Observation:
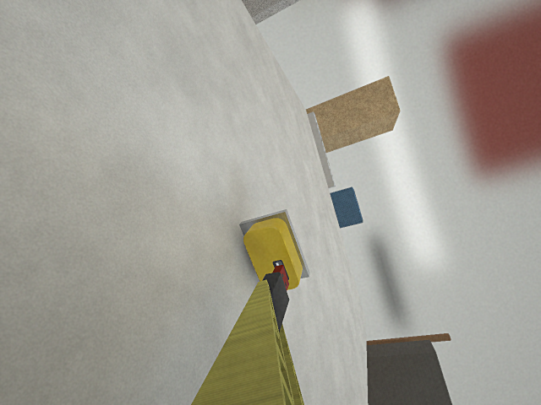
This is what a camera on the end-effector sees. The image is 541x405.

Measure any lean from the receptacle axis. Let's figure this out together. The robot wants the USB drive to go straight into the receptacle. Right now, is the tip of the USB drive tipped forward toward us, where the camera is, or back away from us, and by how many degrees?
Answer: Back away from us, 3 degrees.
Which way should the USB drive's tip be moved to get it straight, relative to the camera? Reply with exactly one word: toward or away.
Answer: toward
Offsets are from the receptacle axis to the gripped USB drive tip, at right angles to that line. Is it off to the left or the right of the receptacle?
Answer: right
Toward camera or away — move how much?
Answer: 4 mm away from the camera.
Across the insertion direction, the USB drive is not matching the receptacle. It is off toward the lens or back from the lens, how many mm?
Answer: Toward the lens, 4 mm.
